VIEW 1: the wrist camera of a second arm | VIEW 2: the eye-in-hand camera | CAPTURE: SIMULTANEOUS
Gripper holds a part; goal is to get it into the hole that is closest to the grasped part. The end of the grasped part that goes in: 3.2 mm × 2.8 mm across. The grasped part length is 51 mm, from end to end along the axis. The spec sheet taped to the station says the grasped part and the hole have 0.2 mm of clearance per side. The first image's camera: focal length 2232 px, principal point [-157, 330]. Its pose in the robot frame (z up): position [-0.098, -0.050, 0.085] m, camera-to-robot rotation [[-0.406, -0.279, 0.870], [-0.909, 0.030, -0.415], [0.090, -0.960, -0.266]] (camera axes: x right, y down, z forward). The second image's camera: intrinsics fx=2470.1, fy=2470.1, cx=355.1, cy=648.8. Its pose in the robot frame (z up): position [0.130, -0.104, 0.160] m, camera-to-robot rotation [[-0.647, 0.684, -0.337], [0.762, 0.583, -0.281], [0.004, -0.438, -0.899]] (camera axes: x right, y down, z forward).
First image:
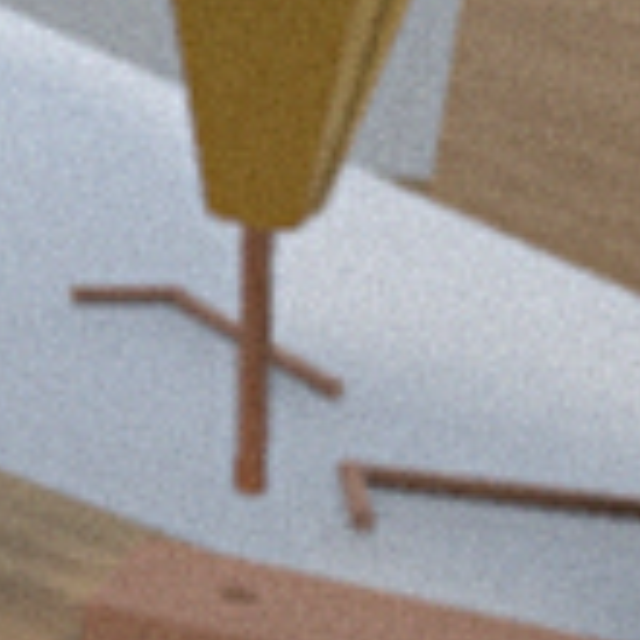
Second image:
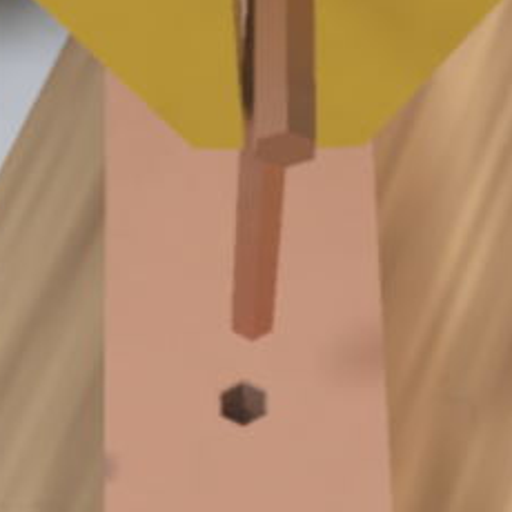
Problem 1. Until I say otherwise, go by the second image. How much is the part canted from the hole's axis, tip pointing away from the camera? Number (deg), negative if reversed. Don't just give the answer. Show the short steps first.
Tip at [251, 321]
30 mm back along its center line: [268, 71]
If it were straight, that would be at [234, 28]
The difference has a component of 42.2 px towards the camera
At about 13.96 px/mm, that's 42.2 / 13.96 = 3.0 mm
Its top leans asin(3.0 / 30) = 6° that way, so its tip points away from the camera
Answer: 6
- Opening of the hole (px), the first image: [238, 594]
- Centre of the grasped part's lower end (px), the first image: [250, 492]
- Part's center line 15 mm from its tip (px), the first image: [254, 337]
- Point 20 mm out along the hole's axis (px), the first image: [268, 392]
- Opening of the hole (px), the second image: [242, 402]
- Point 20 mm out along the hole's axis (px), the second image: [231, 238]
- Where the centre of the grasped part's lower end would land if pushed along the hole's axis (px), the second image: [256, 403]
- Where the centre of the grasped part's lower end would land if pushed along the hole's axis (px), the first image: [234, 597]
